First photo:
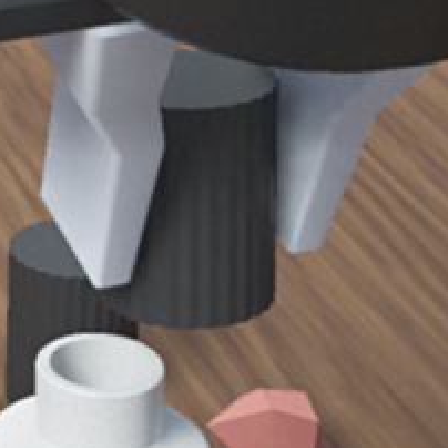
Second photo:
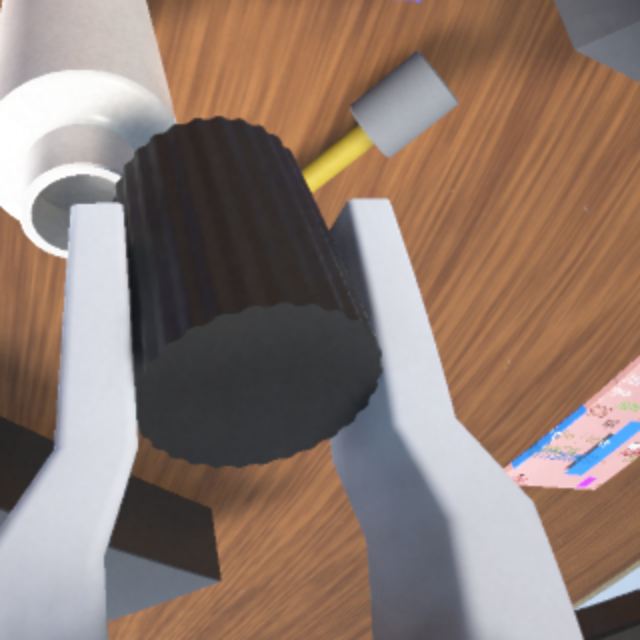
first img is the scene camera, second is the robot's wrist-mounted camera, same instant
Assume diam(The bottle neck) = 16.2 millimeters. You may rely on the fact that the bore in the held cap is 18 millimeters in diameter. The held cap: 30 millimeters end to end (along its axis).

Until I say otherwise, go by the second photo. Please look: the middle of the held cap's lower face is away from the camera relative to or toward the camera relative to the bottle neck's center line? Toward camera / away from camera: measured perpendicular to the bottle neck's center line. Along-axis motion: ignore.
toward
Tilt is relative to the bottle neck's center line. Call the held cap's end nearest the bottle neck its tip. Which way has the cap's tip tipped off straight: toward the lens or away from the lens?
Away from the lens, by 4°.
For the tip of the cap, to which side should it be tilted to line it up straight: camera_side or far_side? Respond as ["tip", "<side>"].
["tip", "camera_side"]
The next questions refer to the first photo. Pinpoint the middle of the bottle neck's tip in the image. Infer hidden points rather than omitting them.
(100, 363)
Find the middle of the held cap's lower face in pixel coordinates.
(185, 292)
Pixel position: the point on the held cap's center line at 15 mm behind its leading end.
(185, 186)
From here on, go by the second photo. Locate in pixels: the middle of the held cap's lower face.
(209, 200)
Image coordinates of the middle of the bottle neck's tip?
(82, 215)
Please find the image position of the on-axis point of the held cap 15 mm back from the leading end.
(231, 284)
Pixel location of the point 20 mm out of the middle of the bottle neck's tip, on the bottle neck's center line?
(87, 335)
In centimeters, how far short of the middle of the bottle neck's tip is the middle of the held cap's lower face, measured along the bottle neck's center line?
0.46 cm
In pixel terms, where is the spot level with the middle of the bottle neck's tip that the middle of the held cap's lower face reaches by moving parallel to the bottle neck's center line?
(203, 177)
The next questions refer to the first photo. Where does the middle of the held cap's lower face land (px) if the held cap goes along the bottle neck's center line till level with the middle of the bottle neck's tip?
(183, 323)
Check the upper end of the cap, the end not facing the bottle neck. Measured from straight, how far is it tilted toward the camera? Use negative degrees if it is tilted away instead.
-3°
